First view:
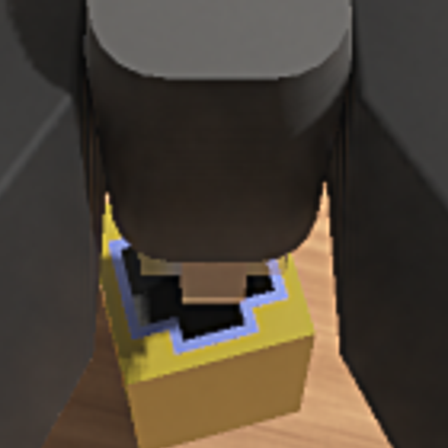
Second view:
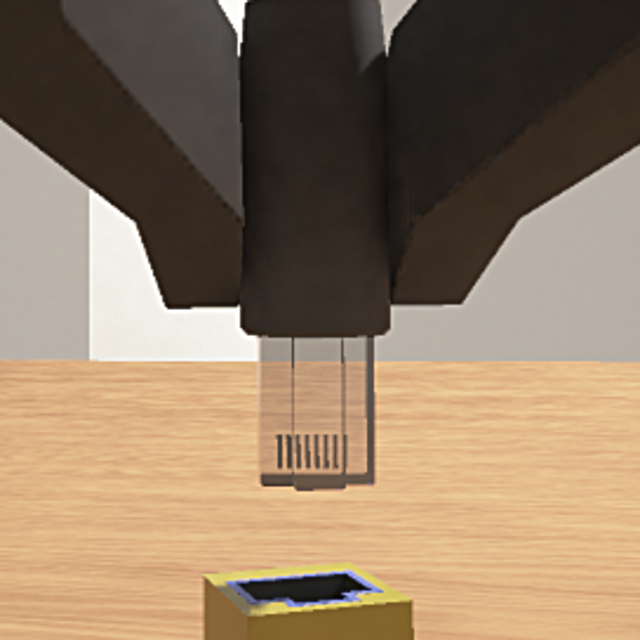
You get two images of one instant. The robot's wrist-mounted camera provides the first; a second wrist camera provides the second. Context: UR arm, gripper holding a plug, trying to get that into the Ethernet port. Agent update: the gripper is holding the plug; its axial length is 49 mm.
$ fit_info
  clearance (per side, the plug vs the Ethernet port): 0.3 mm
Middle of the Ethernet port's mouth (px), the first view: [197, 270]
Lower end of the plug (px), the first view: [213, 237]
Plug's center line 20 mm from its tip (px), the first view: [215, 155]
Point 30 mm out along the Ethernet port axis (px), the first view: [192, 142]
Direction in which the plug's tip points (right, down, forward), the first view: [-0.01, 0.46, 0.89]
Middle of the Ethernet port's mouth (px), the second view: [302, 586]
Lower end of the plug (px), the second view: [315, 479]
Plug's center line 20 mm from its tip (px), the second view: [313, 284]
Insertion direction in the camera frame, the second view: [0.01, 0.99, -0.10]
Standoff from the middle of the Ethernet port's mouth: 10.8 mm
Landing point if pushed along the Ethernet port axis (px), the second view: [317, 588]
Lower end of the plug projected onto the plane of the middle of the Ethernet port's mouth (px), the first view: [213, 276]

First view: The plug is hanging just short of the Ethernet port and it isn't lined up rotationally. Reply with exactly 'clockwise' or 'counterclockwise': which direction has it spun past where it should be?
clockwise

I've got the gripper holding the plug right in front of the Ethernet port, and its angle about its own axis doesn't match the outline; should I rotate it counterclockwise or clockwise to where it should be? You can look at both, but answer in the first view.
Rotate it 15.2° counterclockwise.

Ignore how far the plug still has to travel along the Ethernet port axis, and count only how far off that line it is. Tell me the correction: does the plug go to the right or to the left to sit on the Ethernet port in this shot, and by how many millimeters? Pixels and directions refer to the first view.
To the left, 1.4 millimeters

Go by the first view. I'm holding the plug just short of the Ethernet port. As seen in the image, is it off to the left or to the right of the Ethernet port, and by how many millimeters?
To the right, 1.4 mm

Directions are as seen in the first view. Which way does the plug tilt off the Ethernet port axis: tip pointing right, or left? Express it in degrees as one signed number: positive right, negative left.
-0.5

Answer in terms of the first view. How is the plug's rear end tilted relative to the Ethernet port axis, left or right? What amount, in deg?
0.5° right

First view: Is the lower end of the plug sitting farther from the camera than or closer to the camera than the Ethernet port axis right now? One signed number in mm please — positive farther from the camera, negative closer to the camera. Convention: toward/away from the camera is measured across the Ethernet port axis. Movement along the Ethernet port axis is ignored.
-0.6

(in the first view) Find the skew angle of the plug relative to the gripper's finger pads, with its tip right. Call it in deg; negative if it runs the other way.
-0.5

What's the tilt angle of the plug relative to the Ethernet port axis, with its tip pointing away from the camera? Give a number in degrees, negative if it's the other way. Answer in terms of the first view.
2.0

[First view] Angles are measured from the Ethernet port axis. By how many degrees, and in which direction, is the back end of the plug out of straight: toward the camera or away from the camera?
2.0°, toward the camera

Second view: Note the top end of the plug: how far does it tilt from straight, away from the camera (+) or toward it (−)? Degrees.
-1.9°
